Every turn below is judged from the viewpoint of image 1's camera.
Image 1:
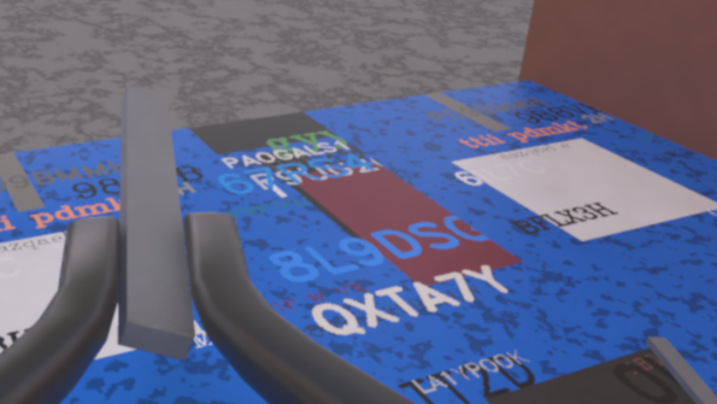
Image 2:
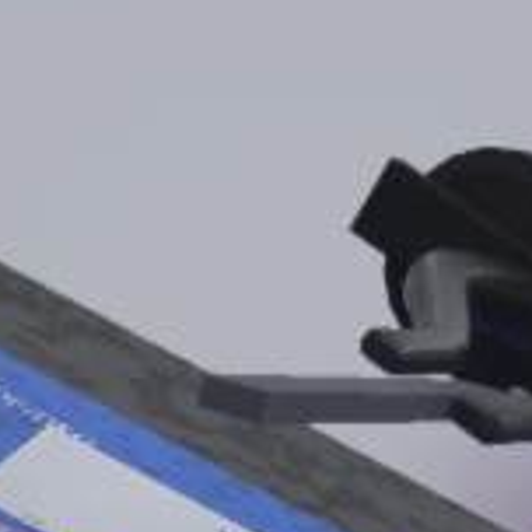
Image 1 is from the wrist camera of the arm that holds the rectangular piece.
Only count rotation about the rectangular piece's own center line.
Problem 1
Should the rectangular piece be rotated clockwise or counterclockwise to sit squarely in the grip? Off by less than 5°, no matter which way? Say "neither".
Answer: Counterclockwise
